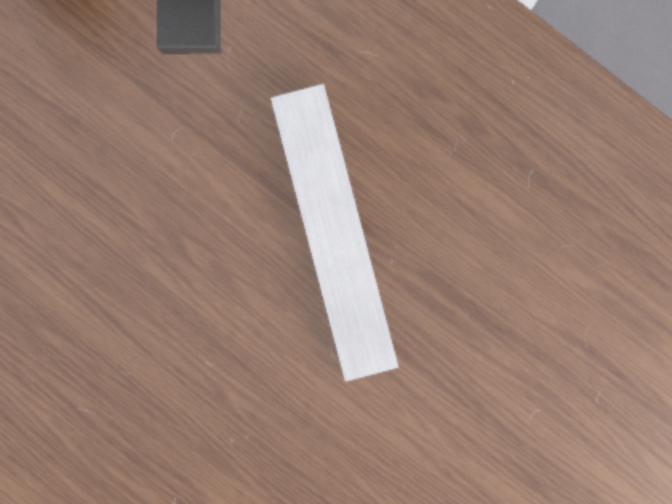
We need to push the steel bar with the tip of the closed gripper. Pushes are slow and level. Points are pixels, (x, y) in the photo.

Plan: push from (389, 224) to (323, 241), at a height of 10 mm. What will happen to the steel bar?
It slides, and turns clockwise by about 15° (seen from above).
